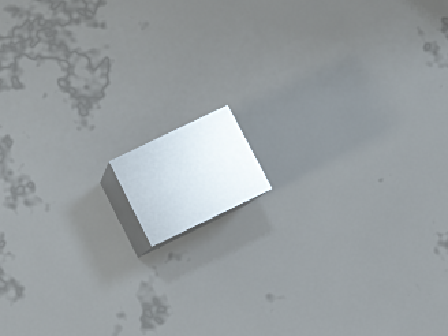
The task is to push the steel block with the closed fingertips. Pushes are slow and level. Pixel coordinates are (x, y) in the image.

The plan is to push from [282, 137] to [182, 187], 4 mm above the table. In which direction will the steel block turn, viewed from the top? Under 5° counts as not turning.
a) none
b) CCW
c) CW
a
